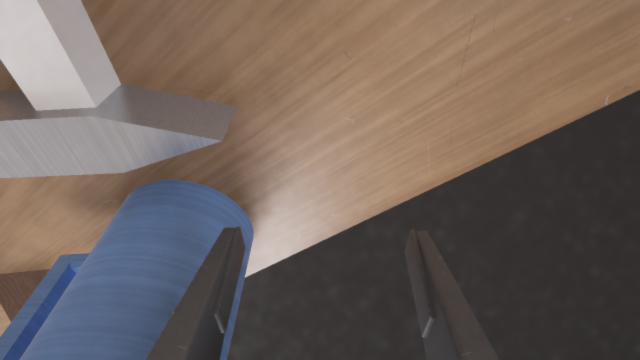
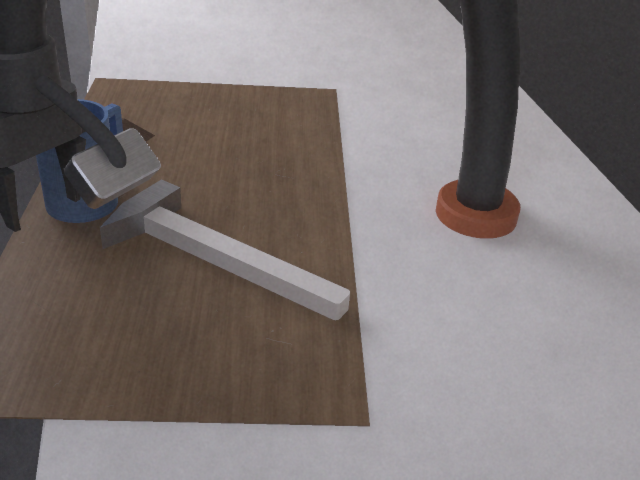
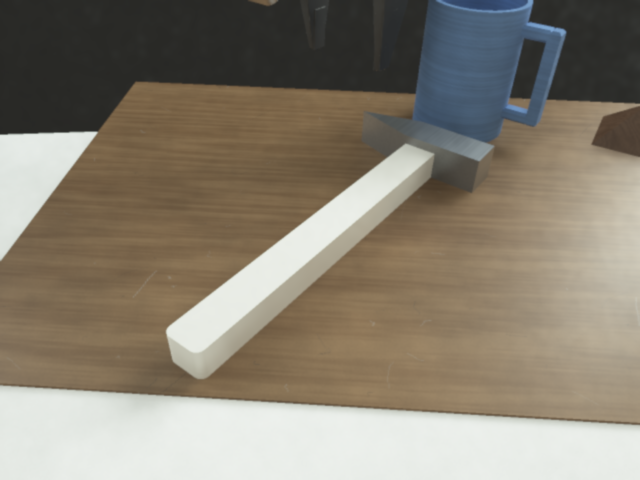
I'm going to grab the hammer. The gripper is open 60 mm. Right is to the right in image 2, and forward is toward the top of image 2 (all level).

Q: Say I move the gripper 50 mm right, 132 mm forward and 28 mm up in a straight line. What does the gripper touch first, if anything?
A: The mug
